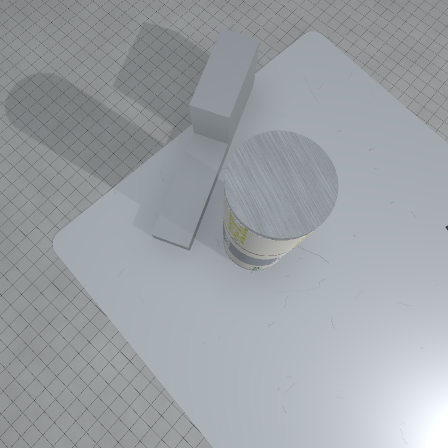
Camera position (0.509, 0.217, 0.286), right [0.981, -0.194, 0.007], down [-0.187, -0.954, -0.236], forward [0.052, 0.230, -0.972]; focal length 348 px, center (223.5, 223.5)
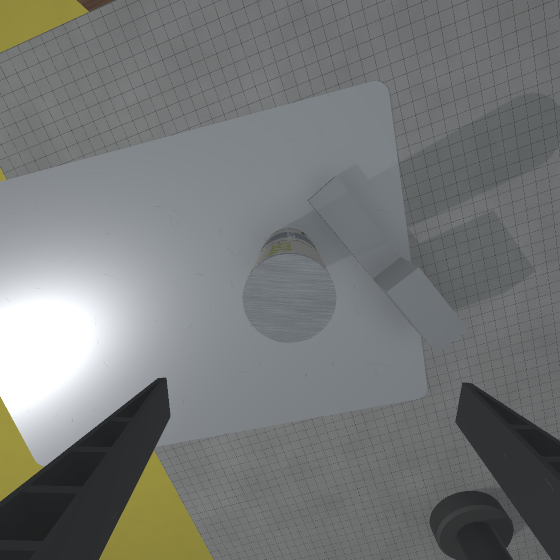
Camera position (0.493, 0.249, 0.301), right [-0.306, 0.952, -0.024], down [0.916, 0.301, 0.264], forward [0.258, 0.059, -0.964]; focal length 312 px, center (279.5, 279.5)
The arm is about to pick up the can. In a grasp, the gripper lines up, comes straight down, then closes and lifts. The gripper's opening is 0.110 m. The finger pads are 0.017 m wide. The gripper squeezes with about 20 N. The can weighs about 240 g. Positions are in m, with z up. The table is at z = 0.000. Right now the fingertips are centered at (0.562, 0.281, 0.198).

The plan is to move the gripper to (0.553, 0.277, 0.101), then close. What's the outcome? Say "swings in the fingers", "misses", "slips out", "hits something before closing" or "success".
success

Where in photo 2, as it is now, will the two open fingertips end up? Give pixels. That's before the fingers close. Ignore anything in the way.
(218, 294) and (381, 296)

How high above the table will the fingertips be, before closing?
0.101 m

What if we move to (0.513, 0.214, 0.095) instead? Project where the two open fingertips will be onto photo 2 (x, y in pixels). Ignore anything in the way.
(142, 207) and (312, 207)

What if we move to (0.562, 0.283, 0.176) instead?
(191, 368) and (436, 372)
